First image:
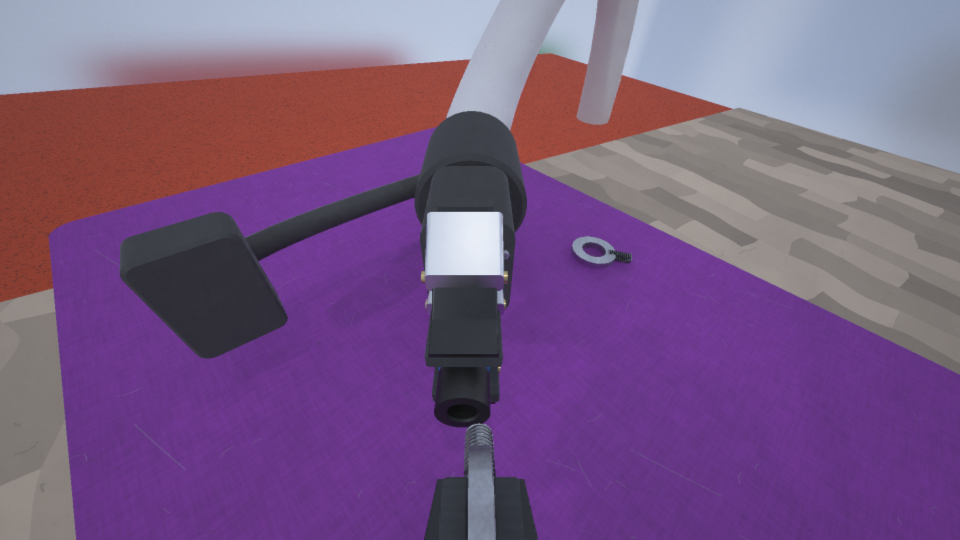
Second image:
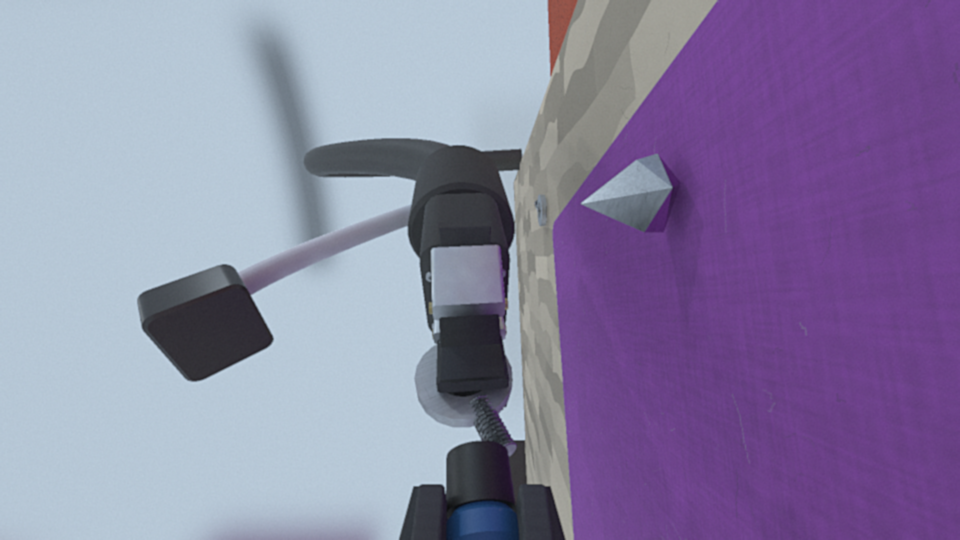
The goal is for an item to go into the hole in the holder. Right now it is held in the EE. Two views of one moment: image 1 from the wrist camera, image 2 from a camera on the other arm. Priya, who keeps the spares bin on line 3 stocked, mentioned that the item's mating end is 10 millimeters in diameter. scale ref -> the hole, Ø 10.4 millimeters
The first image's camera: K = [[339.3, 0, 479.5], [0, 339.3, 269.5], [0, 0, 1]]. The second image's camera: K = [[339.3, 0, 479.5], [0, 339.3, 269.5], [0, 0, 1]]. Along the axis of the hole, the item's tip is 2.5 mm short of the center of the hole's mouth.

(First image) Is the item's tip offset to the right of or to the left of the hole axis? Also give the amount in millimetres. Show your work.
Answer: Tip at (478, 433), hole at (462, 413)
Gap along the axis ≈ 2.5 mm
Pushed straight in, it lands at (478, 426)
Its miss has a component of 16.8 px to the right
Scale that way ≈ 2.84 px/mm
Offset = 16.8 / 2.84 = 5.9 mm
Answer: right, 5.9 mm
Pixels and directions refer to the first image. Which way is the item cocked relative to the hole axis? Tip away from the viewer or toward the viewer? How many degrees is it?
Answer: away, 22°
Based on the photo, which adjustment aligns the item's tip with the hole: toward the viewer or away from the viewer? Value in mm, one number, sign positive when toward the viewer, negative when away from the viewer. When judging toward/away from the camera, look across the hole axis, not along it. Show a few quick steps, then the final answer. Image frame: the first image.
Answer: The first image: tip at (478, 433), hole at (462, 413)
The second image: tip at (504, 453), hole at (477, 455)
Let g be the gap along the axis, d the offset away from the first image's camera, and s the offset to the right in the first image
s ≈ 5.9 mm
In the first image it looks 6.5 mm out along the axis: 0.88 g + 0.48 d - 0.01 s = 6.5
In the second image it looks 9.0 mm across the axis (right is positive): 1.0 d = 9.0
Solving: g = 2.5 mm, d = 9.0 mm
Answer: 9.0
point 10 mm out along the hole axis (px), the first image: (461, 443)
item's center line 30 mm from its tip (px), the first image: (480, 517)
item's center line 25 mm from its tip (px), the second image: (472, 393)
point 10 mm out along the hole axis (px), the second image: (475, 424)
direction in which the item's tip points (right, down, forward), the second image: [0.44, 0.53, -0.72]
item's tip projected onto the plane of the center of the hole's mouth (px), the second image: (505, 461)
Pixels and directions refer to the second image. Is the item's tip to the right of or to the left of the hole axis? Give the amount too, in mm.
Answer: right, 8.7 mm
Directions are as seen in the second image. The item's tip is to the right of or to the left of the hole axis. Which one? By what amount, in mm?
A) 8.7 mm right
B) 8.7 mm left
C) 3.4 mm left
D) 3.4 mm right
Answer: A
